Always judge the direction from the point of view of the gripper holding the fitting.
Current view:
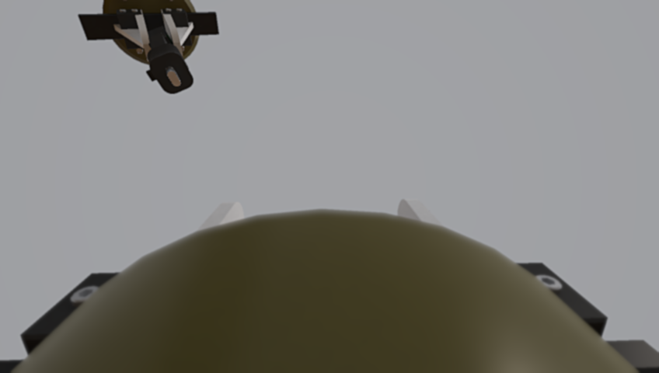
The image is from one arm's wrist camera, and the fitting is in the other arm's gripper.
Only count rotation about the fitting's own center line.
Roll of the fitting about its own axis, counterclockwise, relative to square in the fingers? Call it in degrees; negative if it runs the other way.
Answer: -18.4

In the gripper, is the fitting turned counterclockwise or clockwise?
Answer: clockwise
